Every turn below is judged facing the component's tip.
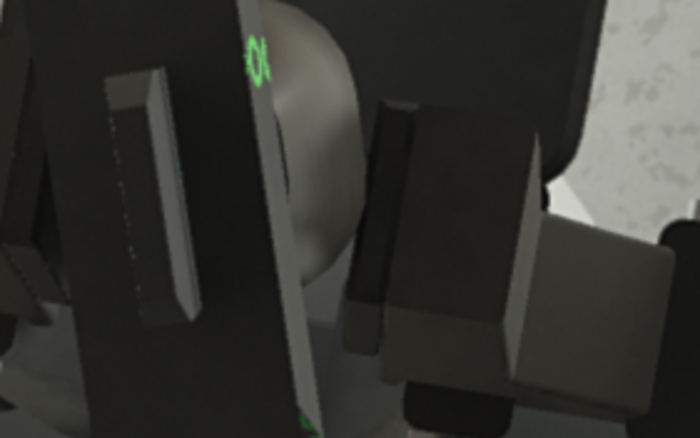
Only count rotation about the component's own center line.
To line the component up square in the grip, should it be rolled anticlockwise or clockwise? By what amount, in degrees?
clockwise, 18°

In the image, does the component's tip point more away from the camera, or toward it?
toward
